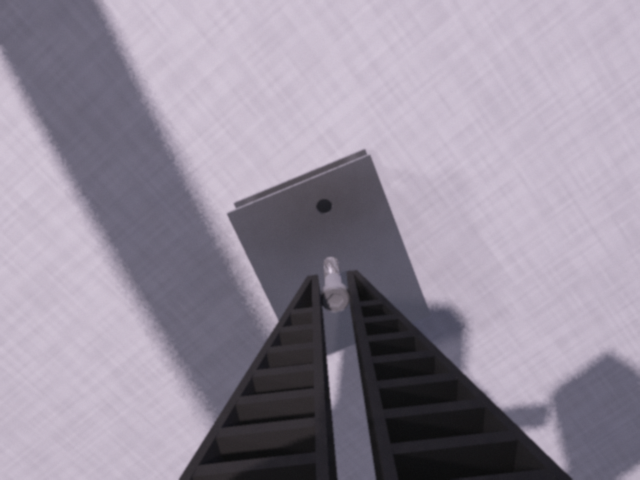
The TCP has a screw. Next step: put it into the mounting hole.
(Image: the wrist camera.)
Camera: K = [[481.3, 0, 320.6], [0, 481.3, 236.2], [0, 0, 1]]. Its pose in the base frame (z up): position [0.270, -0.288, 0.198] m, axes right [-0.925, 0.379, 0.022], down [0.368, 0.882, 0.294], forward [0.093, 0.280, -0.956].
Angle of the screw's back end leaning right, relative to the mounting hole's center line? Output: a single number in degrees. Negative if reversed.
0

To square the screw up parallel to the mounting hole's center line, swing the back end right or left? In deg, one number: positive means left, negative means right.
0

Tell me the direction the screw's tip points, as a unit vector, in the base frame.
[0.00, 0.00, -1.00]

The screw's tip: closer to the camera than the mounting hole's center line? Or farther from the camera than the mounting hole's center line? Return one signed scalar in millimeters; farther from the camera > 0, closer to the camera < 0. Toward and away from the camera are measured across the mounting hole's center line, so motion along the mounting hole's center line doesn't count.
11.5

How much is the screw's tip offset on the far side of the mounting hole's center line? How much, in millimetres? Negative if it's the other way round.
11.5

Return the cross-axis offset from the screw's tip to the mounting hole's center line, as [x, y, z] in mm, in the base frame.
[-3.1, -11.1, 0.0]

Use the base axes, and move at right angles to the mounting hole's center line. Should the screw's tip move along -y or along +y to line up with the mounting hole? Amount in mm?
11.1 mm -y

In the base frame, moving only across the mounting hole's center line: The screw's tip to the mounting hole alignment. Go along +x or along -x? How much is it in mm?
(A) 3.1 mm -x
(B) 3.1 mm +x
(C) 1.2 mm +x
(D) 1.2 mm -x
A

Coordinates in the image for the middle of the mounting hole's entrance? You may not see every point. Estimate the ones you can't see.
(324, 206)

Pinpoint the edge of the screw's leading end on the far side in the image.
(331, 270)

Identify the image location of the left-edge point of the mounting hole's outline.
(316, 207)

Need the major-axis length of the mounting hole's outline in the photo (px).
16

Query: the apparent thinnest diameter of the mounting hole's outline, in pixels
16

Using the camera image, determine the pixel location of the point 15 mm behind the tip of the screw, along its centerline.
(333, 281)

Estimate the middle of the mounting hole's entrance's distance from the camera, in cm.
18.4 cm

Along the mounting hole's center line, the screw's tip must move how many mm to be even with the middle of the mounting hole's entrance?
Hard to tell from nearly end-on: probably 24 to 43 mm. A look from the side would help.

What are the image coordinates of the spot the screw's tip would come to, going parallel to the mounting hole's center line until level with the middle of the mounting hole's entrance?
(327, 235)

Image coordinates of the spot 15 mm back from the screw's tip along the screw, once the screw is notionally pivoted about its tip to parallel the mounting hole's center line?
(333, 281)

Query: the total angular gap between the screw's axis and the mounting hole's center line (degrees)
0
